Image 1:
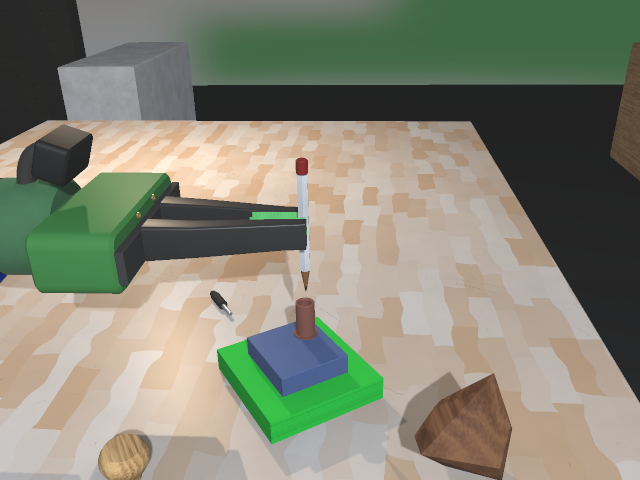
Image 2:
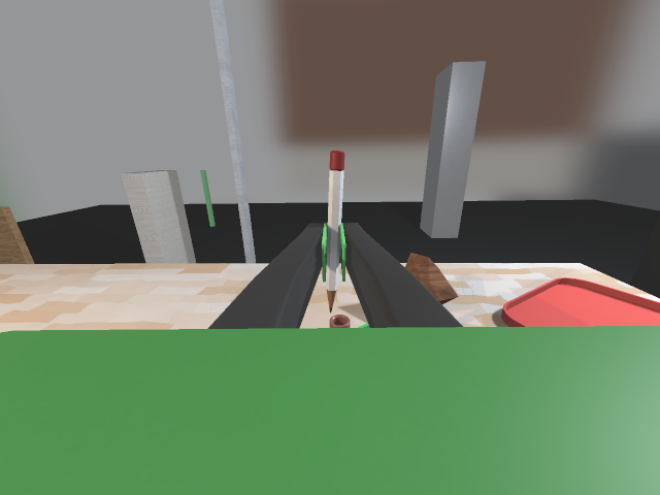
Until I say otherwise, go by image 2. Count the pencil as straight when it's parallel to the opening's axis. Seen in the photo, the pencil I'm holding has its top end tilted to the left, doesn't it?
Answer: No
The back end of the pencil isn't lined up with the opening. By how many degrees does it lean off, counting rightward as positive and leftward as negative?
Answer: +3°
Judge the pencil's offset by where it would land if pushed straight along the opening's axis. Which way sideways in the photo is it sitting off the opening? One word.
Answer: left
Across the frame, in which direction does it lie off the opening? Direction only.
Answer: left
